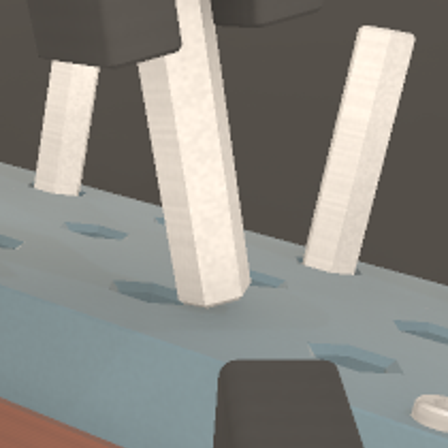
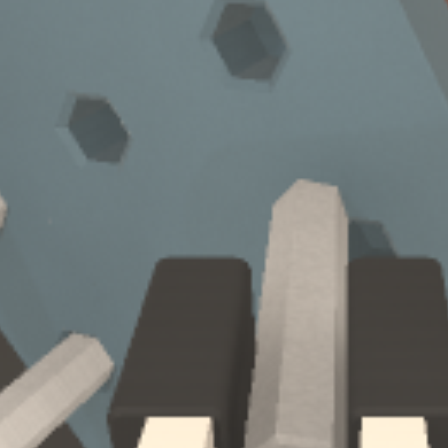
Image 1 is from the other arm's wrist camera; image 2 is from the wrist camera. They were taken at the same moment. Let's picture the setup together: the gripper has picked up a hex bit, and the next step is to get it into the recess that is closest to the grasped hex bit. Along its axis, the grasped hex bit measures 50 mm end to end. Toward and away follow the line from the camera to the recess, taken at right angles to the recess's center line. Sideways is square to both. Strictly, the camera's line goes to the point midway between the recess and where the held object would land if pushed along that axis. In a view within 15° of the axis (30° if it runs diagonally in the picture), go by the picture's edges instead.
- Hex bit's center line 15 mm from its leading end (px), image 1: (197, 182)
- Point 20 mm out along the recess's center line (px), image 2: (296, 331)
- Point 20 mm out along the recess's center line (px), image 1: (181, 138)
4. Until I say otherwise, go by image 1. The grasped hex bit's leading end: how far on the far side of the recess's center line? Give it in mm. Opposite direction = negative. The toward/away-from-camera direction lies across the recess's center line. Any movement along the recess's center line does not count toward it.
-2.5
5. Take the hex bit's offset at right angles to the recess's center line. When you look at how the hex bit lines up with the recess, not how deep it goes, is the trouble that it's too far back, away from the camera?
No
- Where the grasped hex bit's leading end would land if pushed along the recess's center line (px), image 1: (212, 308)
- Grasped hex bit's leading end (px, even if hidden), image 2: (311, 210)
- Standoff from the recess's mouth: 1.7 mm
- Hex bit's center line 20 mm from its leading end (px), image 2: (306, 293)
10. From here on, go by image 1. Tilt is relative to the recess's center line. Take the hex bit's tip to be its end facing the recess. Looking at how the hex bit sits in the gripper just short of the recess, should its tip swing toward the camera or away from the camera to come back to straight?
Its tip should swing 8.8° toward the camera.
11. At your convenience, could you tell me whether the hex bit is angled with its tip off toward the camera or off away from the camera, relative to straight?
Away
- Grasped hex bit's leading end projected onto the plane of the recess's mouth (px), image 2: (316, 205)
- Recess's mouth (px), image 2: (358, 257)
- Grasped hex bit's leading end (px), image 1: (215, 295)
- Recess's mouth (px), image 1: (151, 292)
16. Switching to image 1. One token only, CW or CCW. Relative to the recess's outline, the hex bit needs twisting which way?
CCW
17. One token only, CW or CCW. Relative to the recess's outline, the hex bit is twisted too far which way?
CW
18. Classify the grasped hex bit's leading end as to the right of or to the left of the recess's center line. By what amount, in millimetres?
8.4 mm right
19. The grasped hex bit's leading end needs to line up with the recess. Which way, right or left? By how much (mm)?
8.4 mm left
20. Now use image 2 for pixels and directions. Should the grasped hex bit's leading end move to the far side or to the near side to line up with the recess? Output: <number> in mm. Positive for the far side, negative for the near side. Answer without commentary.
1.3
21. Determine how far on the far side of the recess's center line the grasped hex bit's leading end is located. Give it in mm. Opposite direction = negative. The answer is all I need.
-1.3
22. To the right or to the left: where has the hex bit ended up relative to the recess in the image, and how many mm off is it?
To the left, 8.6 mm
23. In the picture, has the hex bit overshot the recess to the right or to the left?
It has overshot to the left.
